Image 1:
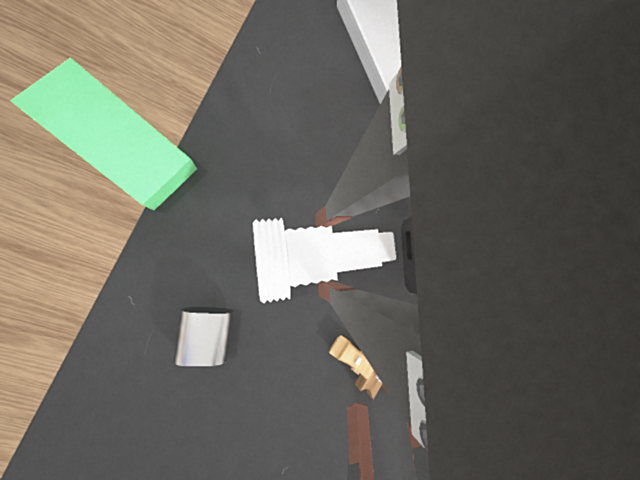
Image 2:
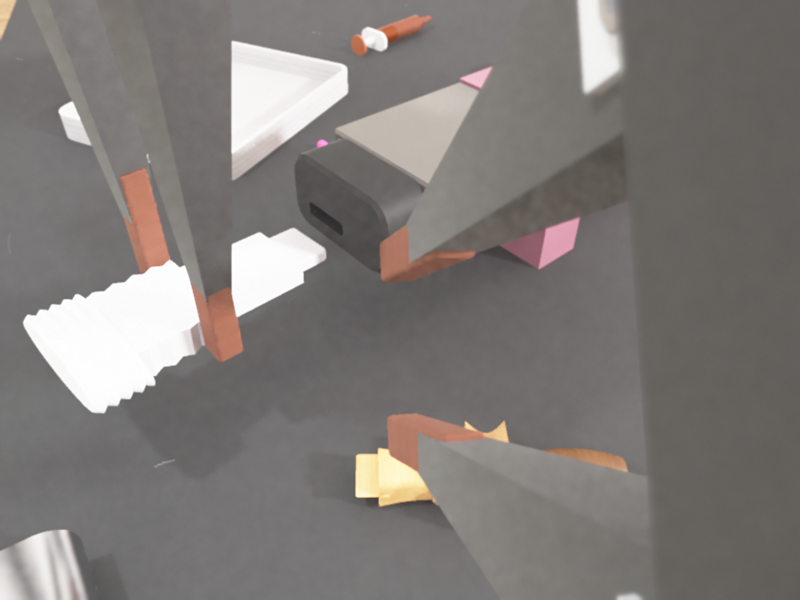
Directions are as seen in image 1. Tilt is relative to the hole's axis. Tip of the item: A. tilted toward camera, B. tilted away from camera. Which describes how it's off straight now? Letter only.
B
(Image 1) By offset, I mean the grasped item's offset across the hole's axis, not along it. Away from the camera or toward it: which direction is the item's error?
Away from the camera.
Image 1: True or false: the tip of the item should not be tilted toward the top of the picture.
True
